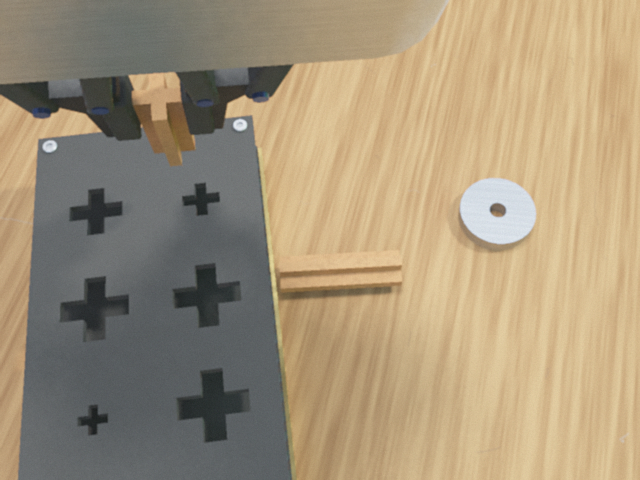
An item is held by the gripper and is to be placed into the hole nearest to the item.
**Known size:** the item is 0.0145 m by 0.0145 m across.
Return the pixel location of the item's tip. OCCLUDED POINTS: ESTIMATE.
(174, 146)
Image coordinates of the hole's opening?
(201, 199)
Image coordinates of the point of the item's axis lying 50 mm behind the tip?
(157, 96)
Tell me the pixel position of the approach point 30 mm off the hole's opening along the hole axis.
(187, 157)
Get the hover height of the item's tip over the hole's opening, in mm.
35.4 mm
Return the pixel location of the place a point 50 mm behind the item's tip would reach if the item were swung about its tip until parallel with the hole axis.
(142, 50)
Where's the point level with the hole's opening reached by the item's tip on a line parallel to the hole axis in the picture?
(191, 196)
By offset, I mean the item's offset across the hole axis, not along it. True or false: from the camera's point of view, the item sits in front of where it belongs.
False
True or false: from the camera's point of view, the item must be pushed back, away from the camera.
False
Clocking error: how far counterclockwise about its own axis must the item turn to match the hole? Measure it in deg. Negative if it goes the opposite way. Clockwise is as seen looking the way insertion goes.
0
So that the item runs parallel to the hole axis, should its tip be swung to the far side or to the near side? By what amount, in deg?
Near side, 19 deg
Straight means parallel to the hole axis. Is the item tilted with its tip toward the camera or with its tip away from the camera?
It's tilted 19° with its tip away from the camera.
